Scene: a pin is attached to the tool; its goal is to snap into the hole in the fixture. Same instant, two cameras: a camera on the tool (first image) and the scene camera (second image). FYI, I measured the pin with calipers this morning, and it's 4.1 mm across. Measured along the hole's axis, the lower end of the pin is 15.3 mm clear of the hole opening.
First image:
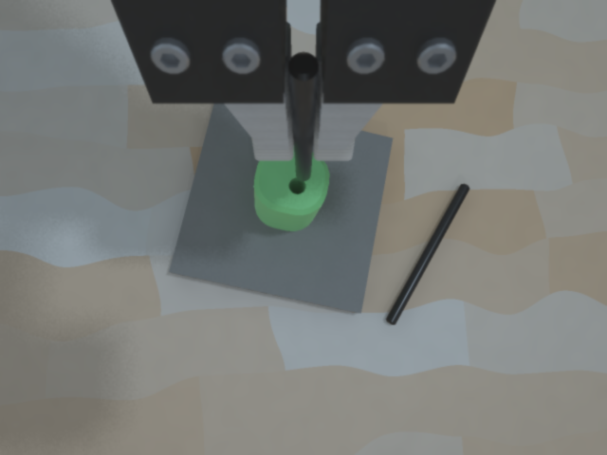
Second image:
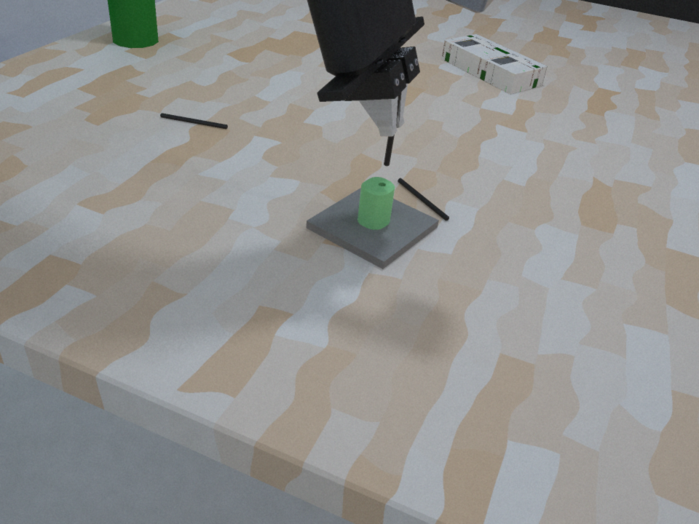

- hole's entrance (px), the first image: [297, 185]
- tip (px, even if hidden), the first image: [303, 174]
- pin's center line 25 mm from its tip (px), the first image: [303, 146]
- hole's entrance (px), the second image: [382, 184]
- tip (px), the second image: [386, 165]
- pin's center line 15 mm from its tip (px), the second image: [389, 146]
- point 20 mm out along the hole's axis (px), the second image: [385, 158]
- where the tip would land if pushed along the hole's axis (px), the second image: [383, 184]
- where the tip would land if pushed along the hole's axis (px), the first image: [298, 189]

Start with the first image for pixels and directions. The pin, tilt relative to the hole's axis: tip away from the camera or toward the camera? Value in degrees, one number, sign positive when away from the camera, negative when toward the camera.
4.8

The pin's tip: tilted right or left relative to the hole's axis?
right

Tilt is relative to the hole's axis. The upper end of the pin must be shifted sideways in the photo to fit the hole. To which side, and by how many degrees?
Right, 4.2°

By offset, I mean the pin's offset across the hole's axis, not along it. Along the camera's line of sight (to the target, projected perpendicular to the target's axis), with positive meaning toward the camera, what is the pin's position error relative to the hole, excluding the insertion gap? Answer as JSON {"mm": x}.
{"mm": 1}

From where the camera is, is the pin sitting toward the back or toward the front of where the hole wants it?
front
